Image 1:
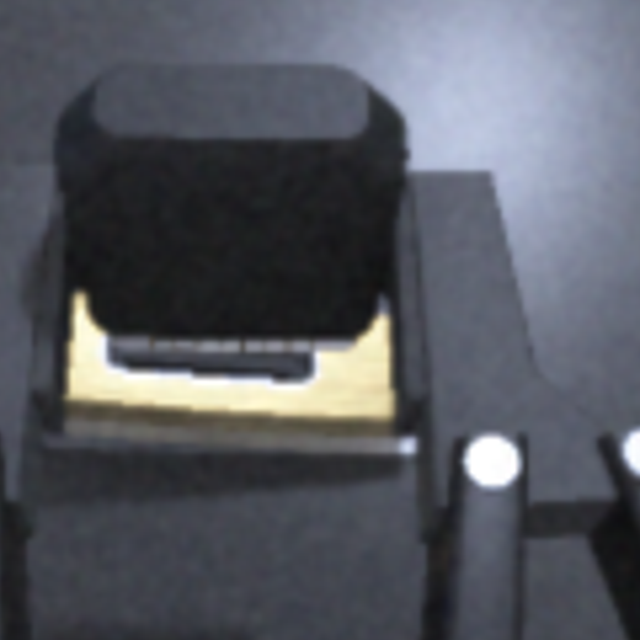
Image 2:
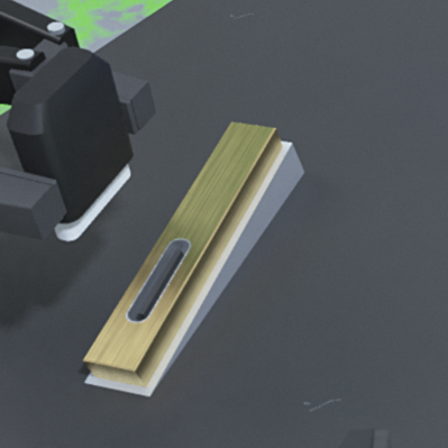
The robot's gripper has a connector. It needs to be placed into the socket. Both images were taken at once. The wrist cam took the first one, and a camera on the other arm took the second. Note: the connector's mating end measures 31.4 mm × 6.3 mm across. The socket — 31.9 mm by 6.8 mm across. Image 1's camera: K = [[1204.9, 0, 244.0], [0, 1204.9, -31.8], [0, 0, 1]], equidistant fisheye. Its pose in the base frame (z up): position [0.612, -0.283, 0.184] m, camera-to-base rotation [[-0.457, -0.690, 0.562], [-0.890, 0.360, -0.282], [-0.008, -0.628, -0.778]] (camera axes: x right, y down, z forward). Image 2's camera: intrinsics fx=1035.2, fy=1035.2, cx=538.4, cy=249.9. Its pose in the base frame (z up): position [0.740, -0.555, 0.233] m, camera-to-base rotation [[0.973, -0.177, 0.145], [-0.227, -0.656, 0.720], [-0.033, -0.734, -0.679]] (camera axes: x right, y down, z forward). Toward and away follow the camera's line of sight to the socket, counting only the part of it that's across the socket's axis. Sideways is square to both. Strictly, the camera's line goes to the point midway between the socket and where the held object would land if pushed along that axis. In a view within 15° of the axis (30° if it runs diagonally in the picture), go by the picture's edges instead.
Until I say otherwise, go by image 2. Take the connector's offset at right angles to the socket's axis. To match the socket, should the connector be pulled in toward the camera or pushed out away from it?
Pulled in

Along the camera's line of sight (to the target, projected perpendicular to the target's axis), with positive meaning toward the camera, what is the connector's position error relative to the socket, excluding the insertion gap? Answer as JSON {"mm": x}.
{"mm": -6.9}

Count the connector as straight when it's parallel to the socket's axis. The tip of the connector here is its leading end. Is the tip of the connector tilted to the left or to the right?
The tip is tilted to the left.

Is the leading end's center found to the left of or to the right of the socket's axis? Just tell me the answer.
Left

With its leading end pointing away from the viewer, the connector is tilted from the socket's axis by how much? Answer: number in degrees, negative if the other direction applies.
0

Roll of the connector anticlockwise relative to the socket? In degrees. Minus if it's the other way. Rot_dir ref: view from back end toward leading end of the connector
0
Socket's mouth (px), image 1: (210, 357)
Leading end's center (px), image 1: (232, 329)
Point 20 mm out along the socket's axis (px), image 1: (228, 306)
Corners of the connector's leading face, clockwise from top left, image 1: (105, 303), (359, 307), (361, 352), (101, 348)
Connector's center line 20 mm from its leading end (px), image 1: (231, 243)
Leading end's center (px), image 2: (95, 203)
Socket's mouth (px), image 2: (159, 279)
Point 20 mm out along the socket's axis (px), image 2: (134, 238)
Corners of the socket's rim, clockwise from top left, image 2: (173, 238), (192, 241), (144, 323), (124, 319)
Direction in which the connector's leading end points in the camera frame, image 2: [-0.07, 0.70, 0.71]
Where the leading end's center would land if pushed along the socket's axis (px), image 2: (137, 272)
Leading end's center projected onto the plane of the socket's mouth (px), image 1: (202, 408)

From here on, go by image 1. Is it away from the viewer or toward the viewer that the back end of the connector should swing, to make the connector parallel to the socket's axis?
Toward

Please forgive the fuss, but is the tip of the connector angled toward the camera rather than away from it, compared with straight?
Yes

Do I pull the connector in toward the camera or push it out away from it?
Push it out away from the camera, 8.1 mm.
